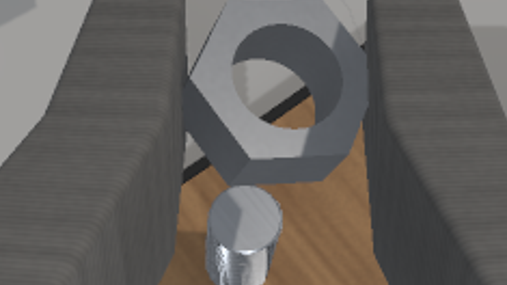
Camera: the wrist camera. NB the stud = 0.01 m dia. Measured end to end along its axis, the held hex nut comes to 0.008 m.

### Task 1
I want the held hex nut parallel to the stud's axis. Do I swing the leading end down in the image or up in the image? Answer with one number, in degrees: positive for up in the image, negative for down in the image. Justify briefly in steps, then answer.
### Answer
Leading end at (263, 108)
10 mm back along its center line: (292, 69)
If it were straight, that would be at (269, 72)
The difference has a component of 4.5 px up in the image
At about 10.14 px/mm, that's 4.5 / 10.14 = 0.4 mm
Its rear end leans asin(0.4 / 10) = 2° that way, so its leading end points down in the image
So: +2

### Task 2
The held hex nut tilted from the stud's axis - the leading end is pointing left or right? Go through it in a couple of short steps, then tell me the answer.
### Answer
Leading end at (263, 108)
10 mm back along its center line: (292, 69)
If it were straight, that would be at (269, 72)
The difference has a component of 23.5 px right
At about 11.02 px/mm, that's 23.5 / 11.02 = 2.1 mm
Its rear end leans asin(2.1 / 10) = 12° that way, so its leading end points left
So: left
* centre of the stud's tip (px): (245, 218)
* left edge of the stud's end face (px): (208, 217)
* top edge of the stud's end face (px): (245, 183)
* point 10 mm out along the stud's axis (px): (248, 199)

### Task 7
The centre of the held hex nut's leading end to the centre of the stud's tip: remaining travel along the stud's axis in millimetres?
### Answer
Unclear from nearly end-on: probably 30 to 47 mm. A side view would help.
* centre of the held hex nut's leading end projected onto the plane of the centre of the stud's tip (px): (245, 216)
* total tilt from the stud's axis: 13°
